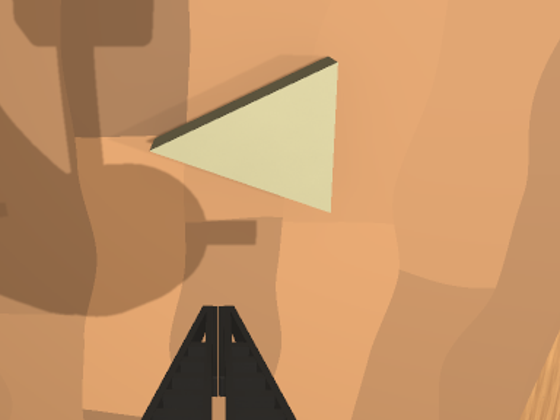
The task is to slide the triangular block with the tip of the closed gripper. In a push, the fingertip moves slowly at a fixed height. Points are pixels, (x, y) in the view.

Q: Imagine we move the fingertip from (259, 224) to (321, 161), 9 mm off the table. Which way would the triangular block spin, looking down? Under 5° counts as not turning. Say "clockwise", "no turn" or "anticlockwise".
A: anticlockwise
